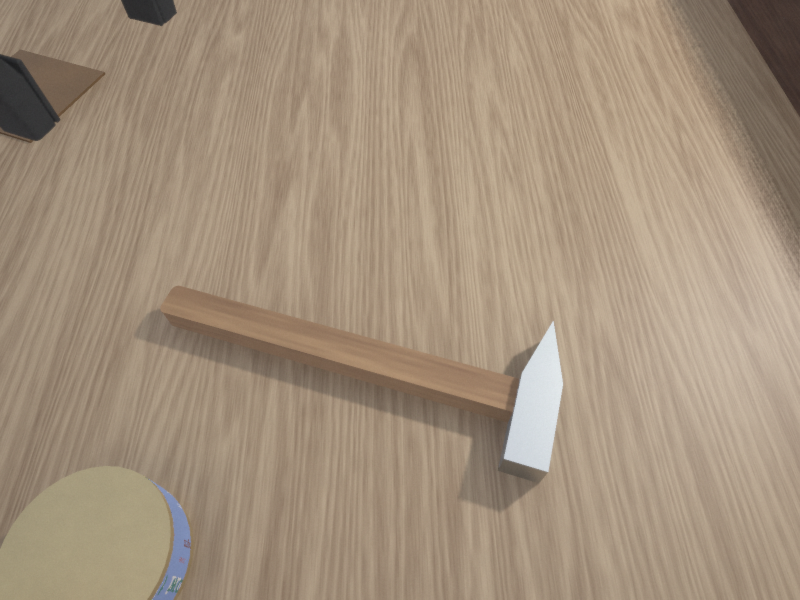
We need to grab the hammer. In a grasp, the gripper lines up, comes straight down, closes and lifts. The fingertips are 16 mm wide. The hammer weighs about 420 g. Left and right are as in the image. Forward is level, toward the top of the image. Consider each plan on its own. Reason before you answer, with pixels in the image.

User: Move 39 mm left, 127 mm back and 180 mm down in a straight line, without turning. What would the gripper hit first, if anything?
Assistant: Path of the gripper's tip: (97, 65) to (116, 511)
Height above the table: 202 mm to 21 mm
After 208 mm, a finger hits the can at (89, 552).
Answer: The can

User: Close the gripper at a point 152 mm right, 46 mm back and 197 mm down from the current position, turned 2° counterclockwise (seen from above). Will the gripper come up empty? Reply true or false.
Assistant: Open fingertips: (445, 425) and (471, 342)
Their height above the table: 5 mm
Way in: clear.
The fingers overlap it by 14 mm from their tips.
Width at the pads: 22 mm
Once gripped, the pads press on it head-on.
Weight: about 420 g
Center of mass: (503, 400), 29 mm horizontally from the middle of where it's gripped
The pads can hold that.
Answer: false

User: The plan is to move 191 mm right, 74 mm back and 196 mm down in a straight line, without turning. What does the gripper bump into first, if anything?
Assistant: Path of the gripper's tip: (97, 65) to (525, 423)
Height above the table: 202 mm to 6 mm
After 260 mm, a finger hits the hammer at (529, 362).
Answer: The hammer

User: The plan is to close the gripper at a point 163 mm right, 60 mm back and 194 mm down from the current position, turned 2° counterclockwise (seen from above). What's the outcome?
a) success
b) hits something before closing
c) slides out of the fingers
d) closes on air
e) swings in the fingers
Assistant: Open fingertips: (465, 447) and (490, 360)
Their height above the table: 7 mm
Way in: clear.
The fingers overlap it by 11 mm from their tips.
Width at the pads: 23 mm
Once gripped, the pads press on it head-on.
Weight: about 420 g
Center of mass: (503, 400), 15 mm horizontally from the middle of where it's gripped
The pads can hold that.
Answer: a

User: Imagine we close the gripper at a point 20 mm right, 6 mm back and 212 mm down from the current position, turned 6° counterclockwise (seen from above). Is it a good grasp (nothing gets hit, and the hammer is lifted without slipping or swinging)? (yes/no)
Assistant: Open fingertips: (249, 378) and (283, 304)
Their height above the table: -10 mm
Way in: a finger hits the table at (291, 299).
Answer: no
